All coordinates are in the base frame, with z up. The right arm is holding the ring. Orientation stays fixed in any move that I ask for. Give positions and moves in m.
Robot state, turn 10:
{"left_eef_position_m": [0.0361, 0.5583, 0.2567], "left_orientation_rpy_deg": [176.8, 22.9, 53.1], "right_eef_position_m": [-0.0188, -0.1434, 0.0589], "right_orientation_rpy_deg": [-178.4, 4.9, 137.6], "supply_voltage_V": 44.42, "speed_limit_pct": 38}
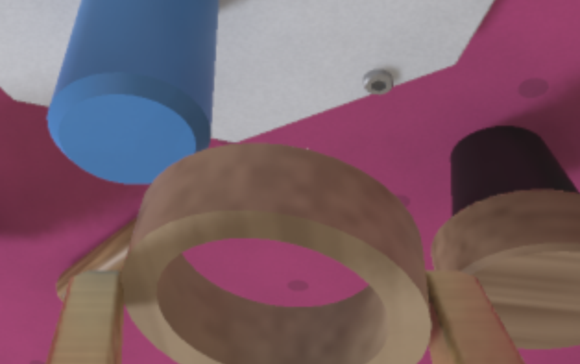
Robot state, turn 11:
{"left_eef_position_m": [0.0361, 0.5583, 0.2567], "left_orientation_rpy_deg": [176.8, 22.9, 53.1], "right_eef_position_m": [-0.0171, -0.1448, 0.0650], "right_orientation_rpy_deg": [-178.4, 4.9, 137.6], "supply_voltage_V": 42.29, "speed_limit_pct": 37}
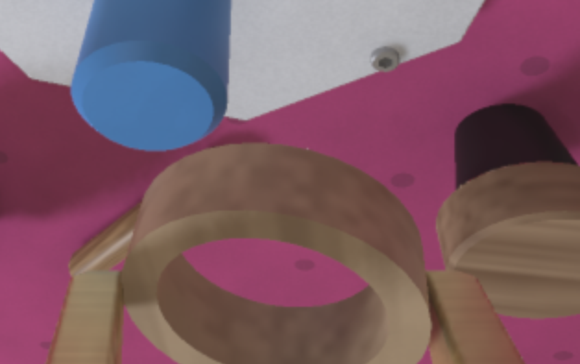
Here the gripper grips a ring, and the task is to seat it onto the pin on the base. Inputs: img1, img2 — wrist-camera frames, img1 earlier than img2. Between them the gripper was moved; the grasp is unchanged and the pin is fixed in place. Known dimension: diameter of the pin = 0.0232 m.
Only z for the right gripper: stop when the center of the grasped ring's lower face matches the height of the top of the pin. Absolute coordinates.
[-0.0171, -0.1448, 0.0451]
